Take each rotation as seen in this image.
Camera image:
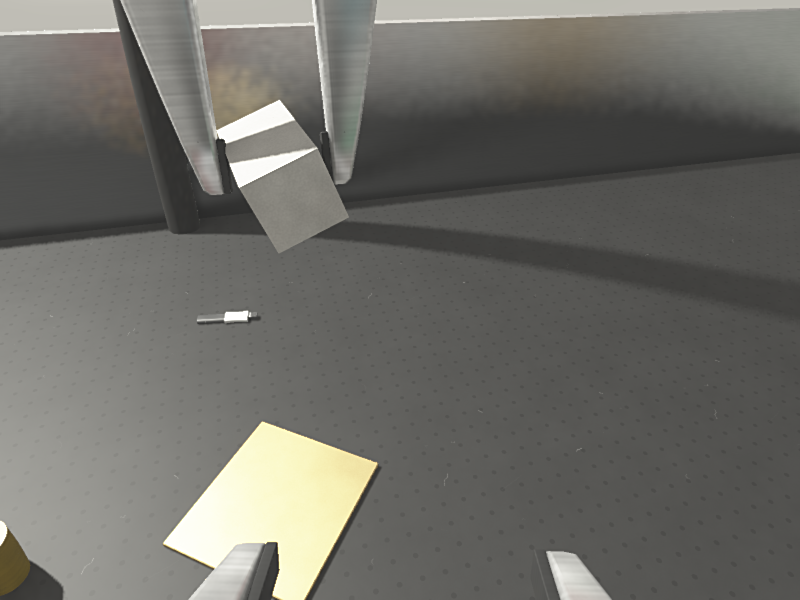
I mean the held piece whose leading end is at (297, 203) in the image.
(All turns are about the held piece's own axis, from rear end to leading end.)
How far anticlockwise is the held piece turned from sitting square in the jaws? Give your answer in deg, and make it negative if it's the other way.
19
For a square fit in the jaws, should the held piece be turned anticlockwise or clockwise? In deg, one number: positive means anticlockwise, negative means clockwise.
-19
